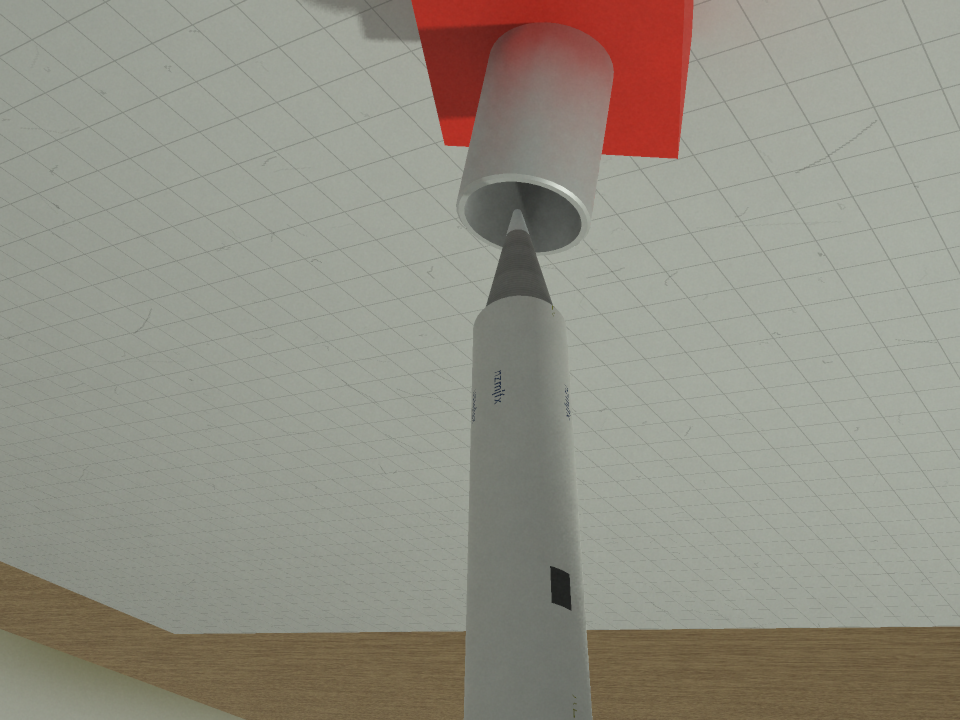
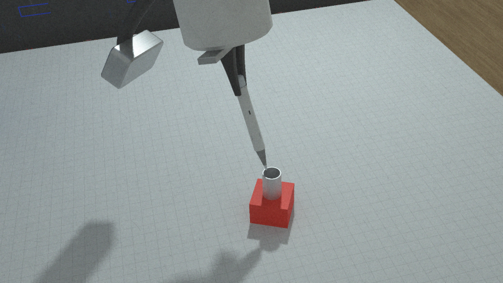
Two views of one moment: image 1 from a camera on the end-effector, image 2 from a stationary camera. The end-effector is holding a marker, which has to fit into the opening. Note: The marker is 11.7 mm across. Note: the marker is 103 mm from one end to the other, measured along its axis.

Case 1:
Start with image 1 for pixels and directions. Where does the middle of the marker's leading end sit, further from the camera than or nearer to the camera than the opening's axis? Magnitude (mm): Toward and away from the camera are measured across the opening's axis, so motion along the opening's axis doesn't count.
5 mm nearer
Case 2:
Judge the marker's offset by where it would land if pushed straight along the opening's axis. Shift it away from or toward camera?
Away
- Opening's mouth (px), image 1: (522,218)
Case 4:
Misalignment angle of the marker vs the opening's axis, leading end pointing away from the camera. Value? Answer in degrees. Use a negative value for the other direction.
20
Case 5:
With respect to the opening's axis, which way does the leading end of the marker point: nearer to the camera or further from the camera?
Further
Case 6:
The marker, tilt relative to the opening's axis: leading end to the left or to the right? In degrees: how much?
7° left
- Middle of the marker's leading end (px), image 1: (517,212)
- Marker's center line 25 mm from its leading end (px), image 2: (259,148)
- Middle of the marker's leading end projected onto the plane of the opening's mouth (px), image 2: (266,172)
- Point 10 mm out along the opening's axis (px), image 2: (271,165)
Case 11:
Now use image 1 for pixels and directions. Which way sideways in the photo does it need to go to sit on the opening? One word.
right
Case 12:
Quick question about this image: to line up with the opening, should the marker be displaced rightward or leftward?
It should be displaced rightward.
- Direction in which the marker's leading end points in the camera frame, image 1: [0.01, -0.68, 0.73]
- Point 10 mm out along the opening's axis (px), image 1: (511,275)
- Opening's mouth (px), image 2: (271,172)
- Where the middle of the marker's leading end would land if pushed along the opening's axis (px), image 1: (520,196)
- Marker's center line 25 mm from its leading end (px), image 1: (519,330)
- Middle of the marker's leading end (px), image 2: (266,170)
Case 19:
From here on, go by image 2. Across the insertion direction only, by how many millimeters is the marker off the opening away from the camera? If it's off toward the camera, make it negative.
+1 mm
